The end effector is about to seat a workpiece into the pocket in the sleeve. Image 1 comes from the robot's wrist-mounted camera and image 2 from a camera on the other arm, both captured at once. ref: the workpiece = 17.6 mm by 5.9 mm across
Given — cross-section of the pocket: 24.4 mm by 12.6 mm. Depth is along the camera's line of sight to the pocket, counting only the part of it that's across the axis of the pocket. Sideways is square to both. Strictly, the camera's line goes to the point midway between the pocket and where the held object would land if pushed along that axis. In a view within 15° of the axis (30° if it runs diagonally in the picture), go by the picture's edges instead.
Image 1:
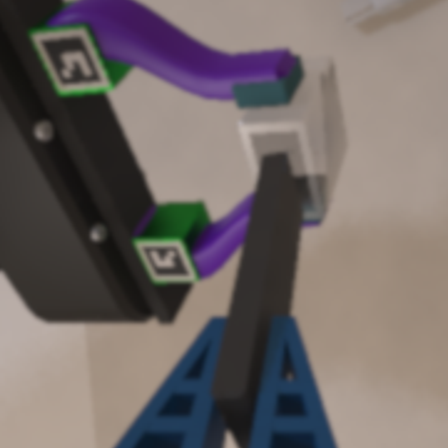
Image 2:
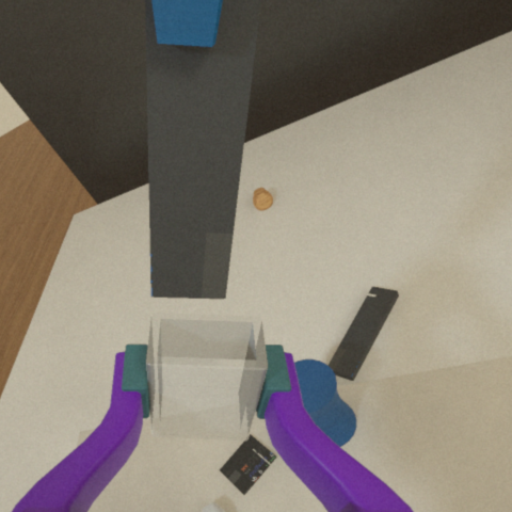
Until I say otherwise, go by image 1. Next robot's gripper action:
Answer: Swing the workpiece's tail end 7° left and 4° farther from the camera, pivoting on its tip. Move the workpiece 6.5 mm farther from the camera. Then slide it straight in.
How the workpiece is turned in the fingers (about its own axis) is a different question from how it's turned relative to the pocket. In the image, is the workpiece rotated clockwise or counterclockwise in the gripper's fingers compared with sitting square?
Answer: counterclockwise
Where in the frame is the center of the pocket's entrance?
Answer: [283, 174]
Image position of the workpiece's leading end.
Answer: [284, 182]
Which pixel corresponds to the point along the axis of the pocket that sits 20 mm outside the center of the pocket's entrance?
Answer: [264, 220]
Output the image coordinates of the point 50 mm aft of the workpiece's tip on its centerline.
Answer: [259, 330]
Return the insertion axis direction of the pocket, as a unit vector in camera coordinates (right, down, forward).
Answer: [0.14, -0.68, 0.72]
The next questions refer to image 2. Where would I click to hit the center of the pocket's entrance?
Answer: [206, 338]
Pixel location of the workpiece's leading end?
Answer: [188, 293]
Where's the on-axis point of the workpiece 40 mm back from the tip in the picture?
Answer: [196, 115]
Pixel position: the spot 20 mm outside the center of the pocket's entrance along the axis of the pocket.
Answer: [211, 280]
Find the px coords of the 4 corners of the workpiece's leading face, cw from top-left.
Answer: [155, 287], [220, 288], [221, 299], [154, 297]
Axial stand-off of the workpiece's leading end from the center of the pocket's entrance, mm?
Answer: 11.8 mm
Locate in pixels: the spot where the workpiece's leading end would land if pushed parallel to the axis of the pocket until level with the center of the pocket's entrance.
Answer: [186, 325]
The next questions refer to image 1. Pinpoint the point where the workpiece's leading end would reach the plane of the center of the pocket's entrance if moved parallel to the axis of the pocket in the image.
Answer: [294, 156]
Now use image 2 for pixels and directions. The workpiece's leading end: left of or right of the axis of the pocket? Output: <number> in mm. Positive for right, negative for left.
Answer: -5.3
